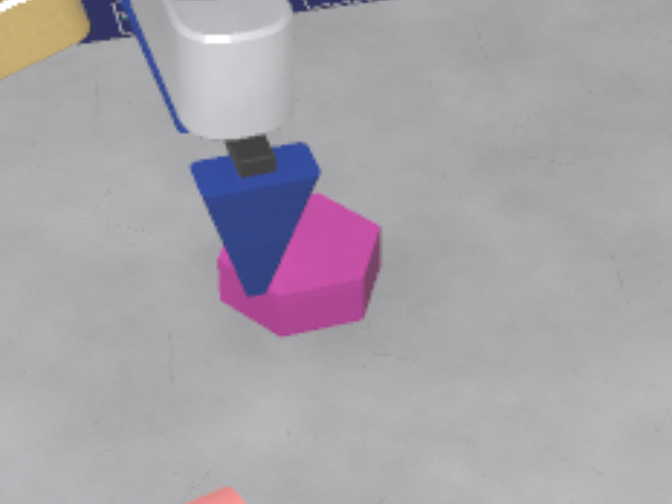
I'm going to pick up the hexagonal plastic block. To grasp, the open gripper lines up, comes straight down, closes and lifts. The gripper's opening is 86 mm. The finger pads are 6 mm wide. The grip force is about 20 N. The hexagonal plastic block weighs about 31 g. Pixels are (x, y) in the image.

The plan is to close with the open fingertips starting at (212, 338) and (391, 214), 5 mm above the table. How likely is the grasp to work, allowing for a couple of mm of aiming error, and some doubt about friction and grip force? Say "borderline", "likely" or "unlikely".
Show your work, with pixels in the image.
Way in: clear.
The fingers overlap it by 12 mm from their tips.
Width at the pads: 47 mm
Once gripped, the pads press on it head-on.
Weight: about 31 g
Center of mass: (300, 263), 2 mm horizontally from the middle of where it's gripped
The pads can hold that.
Answer: likely
